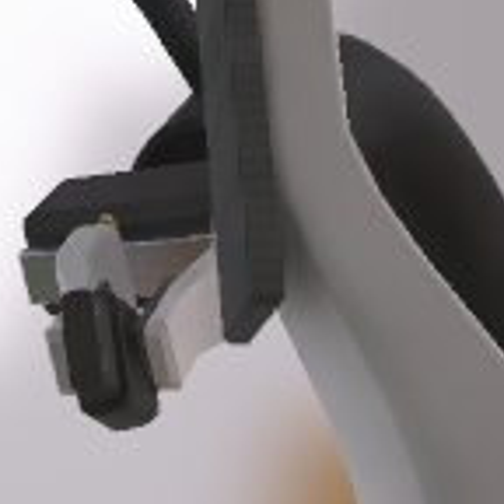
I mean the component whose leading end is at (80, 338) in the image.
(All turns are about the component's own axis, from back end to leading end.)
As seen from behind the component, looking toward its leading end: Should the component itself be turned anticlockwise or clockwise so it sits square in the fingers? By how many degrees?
10° anticlockwise
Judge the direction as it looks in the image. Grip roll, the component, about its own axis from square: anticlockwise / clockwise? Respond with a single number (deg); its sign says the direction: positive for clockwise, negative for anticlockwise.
-10
